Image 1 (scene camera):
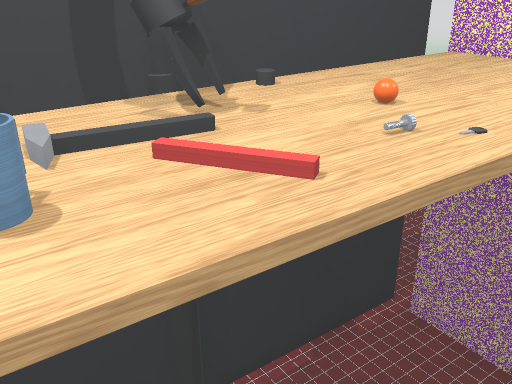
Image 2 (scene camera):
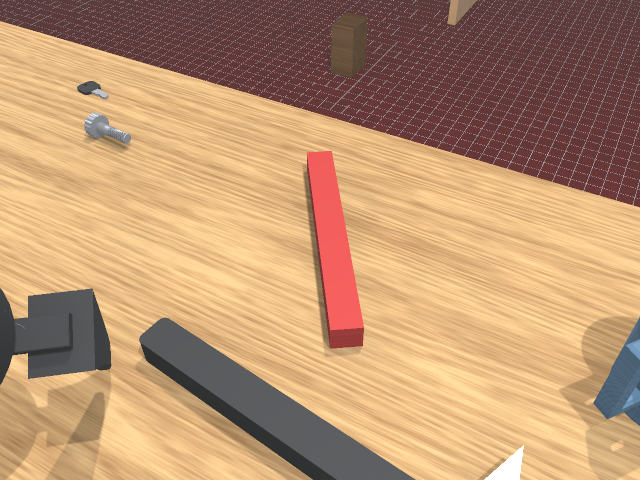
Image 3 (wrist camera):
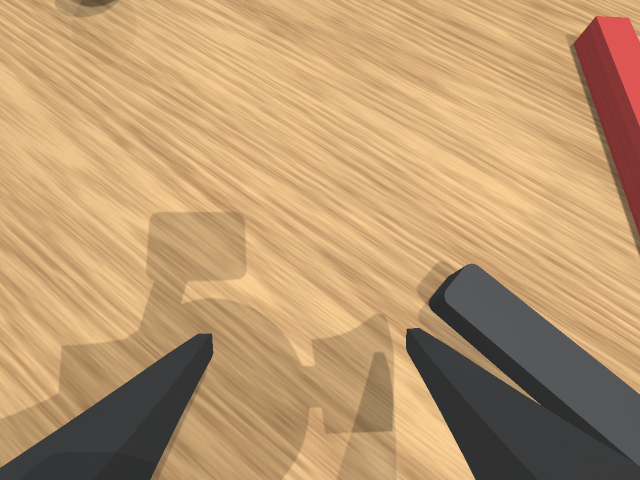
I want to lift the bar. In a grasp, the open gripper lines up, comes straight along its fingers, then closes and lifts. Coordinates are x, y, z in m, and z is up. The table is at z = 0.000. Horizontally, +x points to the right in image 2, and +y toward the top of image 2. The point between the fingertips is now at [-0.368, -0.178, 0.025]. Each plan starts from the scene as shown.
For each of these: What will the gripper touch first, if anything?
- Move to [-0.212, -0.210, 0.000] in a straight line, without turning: The hammer
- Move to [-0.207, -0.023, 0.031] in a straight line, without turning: Nothing
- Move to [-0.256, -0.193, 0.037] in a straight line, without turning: Nothing
